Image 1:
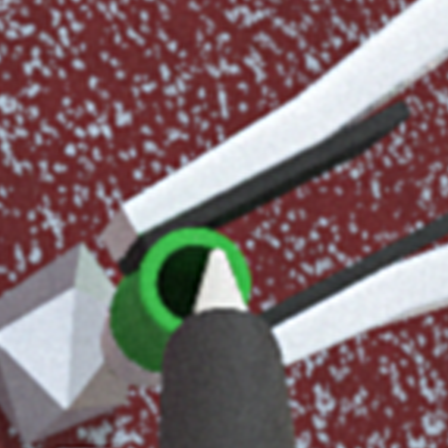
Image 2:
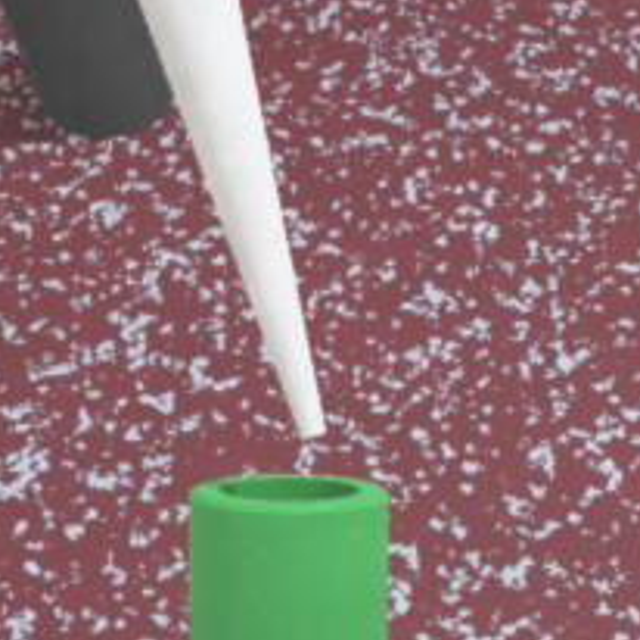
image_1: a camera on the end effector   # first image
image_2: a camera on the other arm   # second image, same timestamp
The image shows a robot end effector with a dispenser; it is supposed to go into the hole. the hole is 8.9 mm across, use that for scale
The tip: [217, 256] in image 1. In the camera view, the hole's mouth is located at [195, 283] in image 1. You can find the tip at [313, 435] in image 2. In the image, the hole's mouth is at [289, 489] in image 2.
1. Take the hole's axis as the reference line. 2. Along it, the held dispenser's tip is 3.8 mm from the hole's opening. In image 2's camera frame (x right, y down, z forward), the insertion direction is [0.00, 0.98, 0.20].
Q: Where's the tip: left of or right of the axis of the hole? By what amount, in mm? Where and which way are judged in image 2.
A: right, 1 mm
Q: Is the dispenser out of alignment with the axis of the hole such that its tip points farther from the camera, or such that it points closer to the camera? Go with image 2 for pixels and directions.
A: closer
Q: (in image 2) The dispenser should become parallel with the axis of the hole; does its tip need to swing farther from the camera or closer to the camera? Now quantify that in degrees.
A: farther, 12.5°
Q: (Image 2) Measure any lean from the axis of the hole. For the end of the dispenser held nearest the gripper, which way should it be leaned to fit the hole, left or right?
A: right
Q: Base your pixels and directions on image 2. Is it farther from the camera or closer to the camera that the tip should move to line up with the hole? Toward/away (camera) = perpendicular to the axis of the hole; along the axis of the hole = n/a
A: farther
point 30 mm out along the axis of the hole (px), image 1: [216, 258]
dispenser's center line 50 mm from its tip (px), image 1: [224, 405]
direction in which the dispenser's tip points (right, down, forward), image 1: [-0.03, -0.32, 0.95]
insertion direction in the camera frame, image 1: [-0.10, 0.02, 1.00]
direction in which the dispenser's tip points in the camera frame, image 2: [0.27, 0.96, -0.02]
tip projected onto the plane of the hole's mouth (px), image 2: [313, 497]
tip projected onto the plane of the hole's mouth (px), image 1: [214, 259]
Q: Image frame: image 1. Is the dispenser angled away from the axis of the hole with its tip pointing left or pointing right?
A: right
